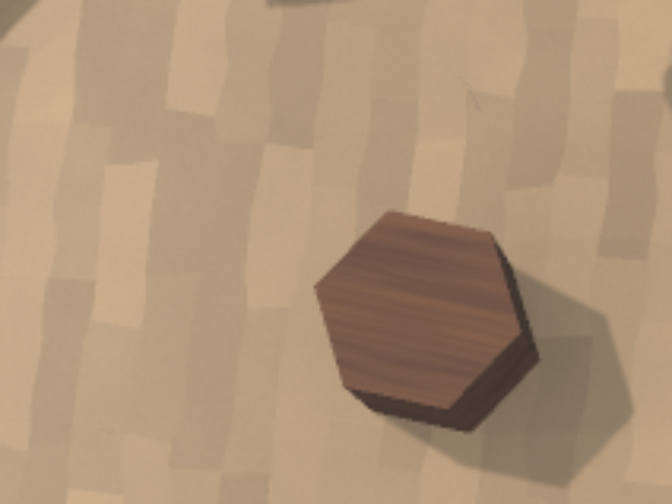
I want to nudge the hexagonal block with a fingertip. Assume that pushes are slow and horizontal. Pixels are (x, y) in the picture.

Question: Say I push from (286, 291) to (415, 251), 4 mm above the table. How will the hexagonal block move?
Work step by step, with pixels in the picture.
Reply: In the picture, it goes mostly right.
The center of mass is at (430, 324). Projected to the push's height, it's at (439, 334).
The push's line passes above the center of mass.
Pushing right, above the center of mass, turns it clockwise.
Answer: It slides, and turns clockwise by about 20° (seen from above).
